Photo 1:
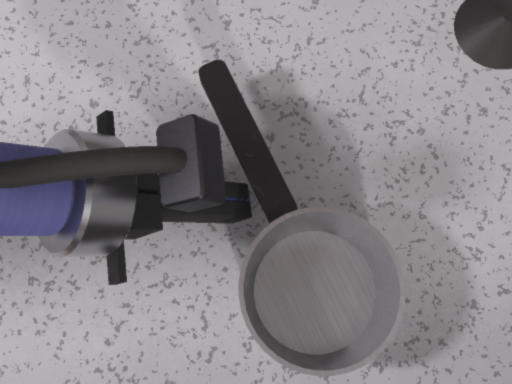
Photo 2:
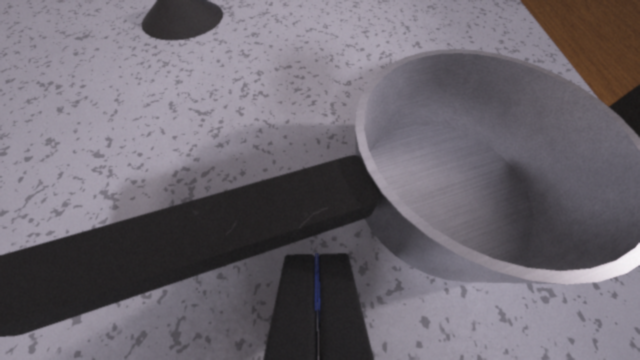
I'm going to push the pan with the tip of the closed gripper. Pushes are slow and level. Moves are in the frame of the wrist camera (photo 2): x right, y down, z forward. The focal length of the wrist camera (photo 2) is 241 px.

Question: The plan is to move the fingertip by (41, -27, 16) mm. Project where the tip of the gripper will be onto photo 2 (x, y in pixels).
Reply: (400, 210)

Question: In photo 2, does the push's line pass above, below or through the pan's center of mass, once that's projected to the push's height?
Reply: Through it

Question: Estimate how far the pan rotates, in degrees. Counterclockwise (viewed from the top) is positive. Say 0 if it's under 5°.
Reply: 0
